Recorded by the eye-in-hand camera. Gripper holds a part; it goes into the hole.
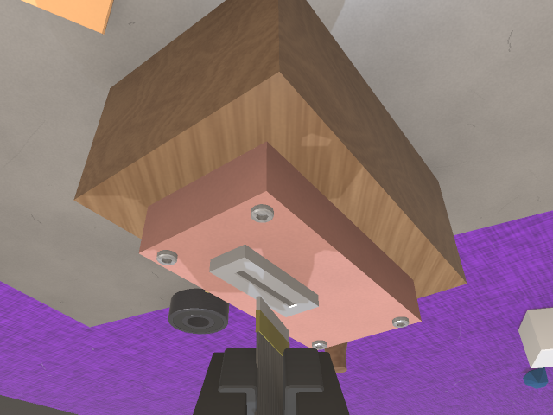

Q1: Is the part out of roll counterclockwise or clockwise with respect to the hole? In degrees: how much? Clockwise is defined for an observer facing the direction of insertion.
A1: 17° clockwise

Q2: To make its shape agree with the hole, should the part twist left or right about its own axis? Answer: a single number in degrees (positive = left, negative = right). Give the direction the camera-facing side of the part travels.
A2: 17

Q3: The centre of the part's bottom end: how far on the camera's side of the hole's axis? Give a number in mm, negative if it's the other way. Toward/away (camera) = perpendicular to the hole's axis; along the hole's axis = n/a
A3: -3

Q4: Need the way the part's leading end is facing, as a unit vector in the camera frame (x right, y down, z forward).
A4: [-0.01, -0.79, 0.61]

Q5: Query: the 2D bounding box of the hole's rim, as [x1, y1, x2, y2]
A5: [235, 271, 295, 307]

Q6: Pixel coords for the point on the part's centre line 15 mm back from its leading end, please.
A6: (274,366)

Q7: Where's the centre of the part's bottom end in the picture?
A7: (273,315)

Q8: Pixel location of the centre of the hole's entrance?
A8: (267,290)

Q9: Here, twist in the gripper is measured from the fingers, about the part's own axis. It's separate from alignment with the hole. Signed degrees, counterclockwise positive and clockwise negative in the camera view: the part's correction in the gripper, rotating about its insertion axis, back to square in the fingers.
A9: -20°

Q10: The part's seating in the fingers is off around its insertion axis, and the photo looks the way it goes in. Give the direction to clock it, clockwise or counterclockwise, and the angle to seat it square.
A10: clockwise, 20°

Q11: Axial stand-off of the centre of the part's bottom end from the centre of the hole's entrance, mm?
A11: 7 mm

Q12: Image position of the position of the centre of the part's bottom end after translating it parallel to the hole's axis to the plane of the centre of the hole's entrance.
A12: (273,294)
